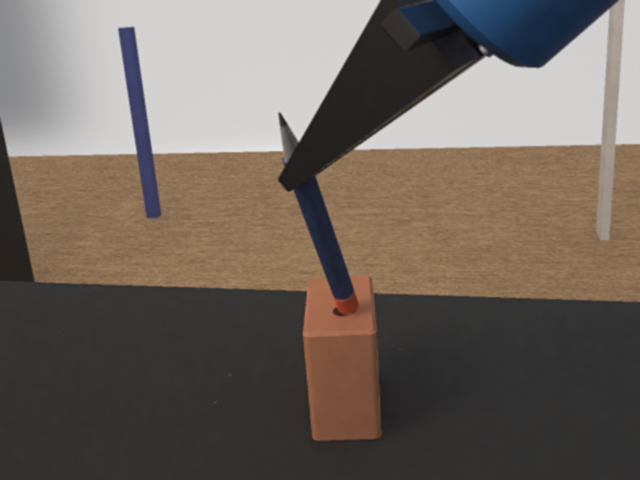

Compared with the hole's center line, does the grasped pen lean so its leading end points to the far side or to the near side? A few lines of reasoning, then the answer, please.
If it were straight, the grasped pen would be seen about 61° from end-on
It's seen about 42° from end-on
Its rear end leans 61 - 42 = 19° to the near side, so its leading end points to the far side
=> far side

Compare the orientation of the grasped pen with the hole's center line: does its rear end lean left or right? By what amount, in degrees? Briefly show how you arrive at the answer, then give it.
Leading end at (348,306)
50 mm back along its center line: (319,226)
If it were straight, that would be at (342,200)
The difference has a component of 23.4 px left
At about 2.47 px/mm, that's 23.4 / 2.47 = 9.5 mm
Its rear end leans asin(9.5 / 50) = 11° that way, so its leading end points right
=> left, 11°

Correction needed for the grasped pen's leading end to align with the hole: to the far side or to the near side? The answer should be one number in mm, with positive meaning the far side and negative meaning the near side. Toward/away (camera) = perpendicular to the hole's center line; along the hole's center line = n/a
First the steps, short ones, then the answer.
Leading end at (348,306), hole at (344,310)
Gap along the axis ≈ 2.4 mm
Pushed straight in, it lands at (348,311)
Its miss has a component of 0.9 px to the near side
Scale that way ≈ 1.1 px/mm
Offset = 0.9 / 1.1 = 0.8 mm
=> 0.8
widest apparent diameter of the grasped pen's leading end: 17 px
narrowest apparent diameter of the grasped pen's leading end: 13 px
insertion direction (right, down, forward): [0.07, 0.92, 0.38]
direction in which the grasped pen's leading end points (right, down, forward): [0.26, 0.71, 0.66]
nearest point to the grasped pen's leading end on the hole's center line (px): (343,306)
